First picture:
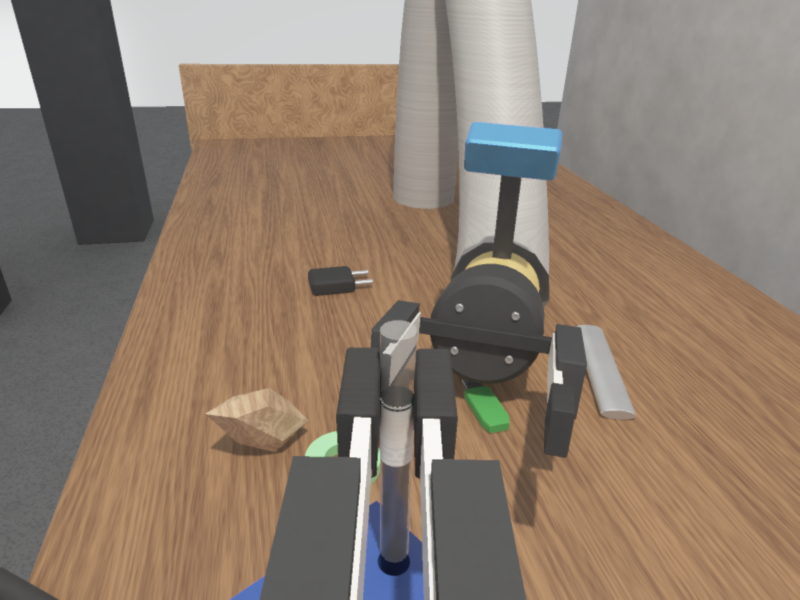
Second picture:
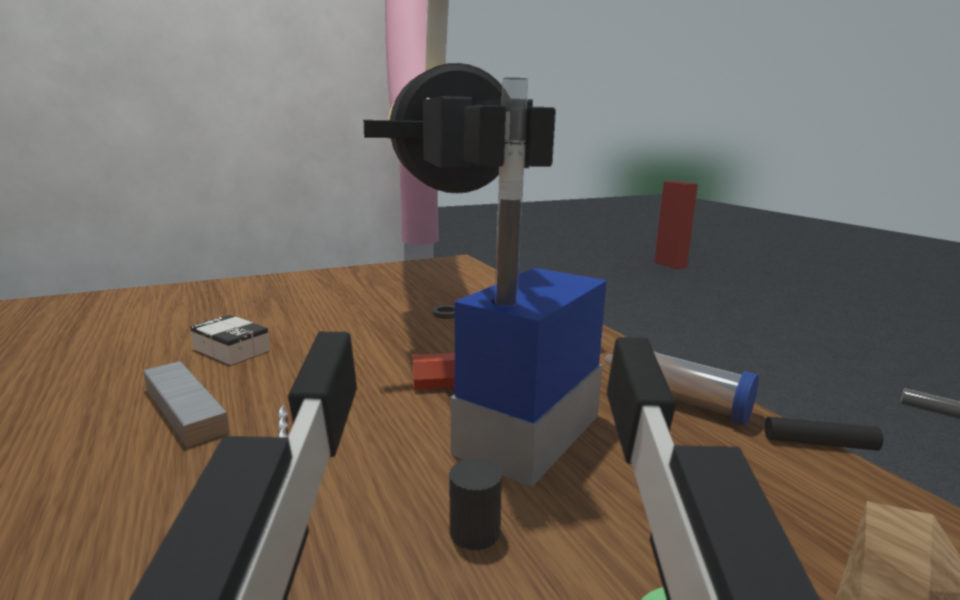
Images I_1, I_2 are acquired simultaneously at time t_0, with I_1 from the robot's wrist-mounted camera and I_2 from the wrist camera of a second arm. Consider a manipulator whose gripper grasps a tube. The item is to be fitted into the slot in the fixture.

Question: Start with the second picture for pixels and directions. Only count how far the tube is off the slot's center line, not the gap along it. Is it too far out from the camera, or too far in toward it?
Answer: Too far in toward the camera, 4 mm.
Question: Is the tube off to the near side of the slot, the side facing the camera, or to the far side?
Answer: near
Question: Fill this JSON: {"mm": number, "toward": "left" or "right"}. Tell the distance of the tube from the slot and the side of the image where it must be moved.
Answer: {"mm": 1, "toward": "left"}
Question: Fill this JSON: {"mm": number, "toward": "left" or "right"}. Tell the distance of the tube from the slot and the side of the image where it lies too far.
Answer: {"mm": 1, "toward": "right"}
